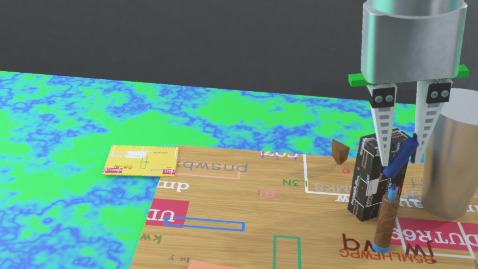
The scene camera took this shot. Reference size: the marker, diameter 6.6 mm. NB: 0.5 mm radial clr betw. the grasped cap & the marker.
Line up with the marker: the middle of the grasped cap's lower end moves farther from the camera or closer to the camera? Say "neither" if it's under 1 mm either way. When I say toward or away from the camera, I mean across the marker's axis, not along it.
Closer
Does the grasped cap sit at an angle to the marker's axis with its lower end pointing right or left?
Left
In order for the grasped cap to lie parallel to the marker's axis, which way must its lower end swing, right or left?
Right
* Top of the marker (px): (394, 184)
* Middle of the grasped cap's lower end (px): (388, 174)
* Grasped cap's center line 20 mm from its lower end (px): (400, 158)
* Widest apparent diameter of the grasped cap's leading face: 13 px
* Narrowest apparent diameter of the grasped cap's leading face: 7 px
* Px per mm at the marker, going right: 1.2
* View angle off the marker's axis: 58 degrees
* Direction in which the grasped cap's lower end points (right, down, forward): [-0.33, 0.71, 0.63]
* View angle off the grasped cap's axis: 55 degrees
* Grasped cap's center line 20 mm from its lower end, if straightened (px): (393, 154)
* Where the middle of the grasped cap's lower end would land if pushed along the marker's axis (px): (388, 175)
